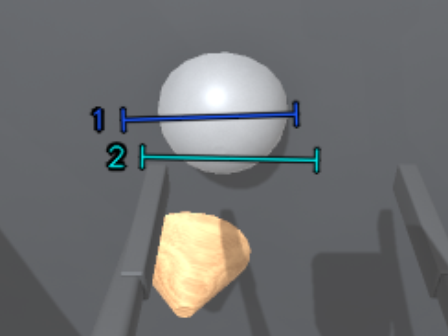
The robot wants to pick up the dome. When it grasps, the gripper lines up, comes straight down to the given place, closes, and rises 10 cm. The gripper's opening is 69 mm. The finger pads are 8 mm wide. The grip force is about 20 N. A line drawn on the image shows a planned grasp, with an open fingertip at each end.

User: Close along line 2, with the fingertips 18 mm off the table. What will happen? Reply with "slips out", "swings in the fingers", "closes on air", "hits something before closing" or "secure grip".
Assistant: slips out
